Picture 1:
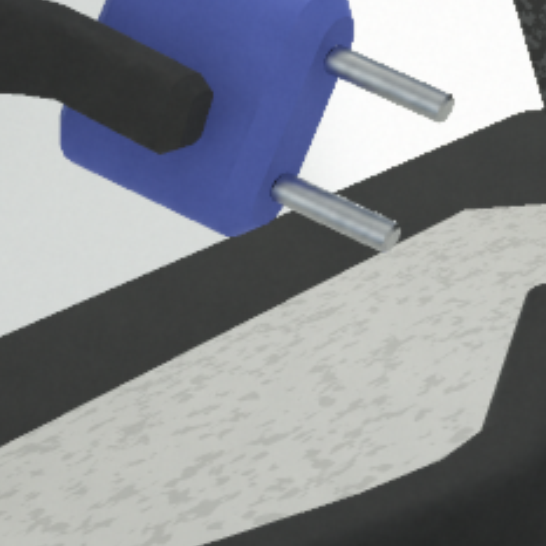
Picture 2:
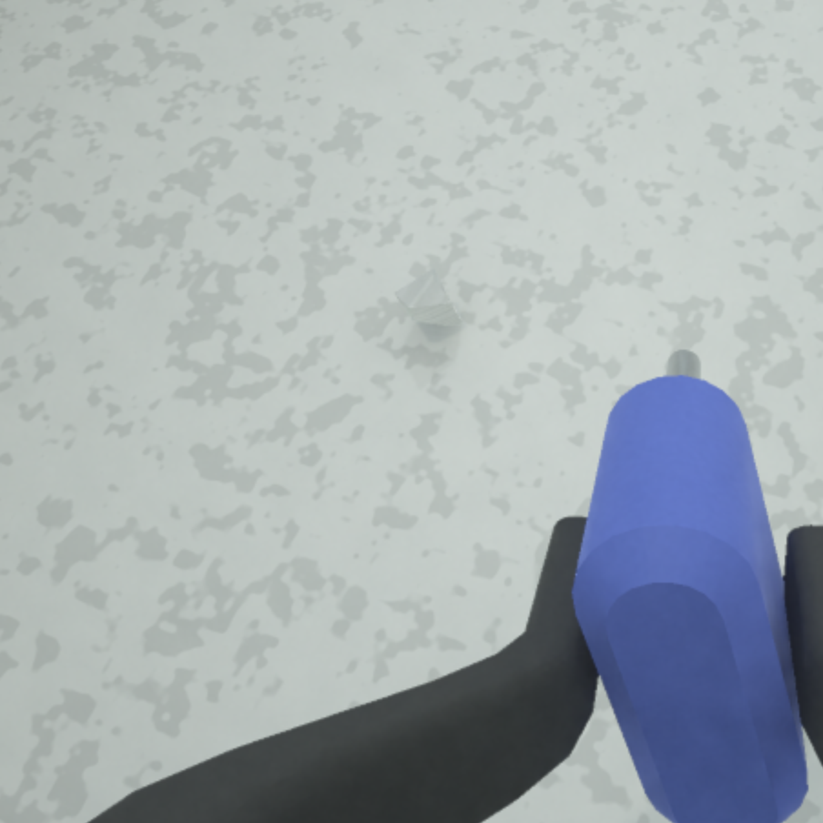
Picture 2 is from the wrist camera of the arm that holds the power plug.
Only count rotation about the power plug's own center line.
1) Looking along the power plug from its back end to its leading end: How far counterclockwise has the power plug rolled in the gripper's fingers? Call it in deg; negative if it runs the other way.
15
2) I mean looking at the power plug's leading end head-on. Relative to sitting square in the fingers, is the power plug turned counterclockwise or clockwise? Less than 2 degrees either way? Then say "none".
clockwise
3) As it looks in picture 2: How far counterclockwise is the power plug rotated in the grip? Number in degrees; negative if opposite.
15
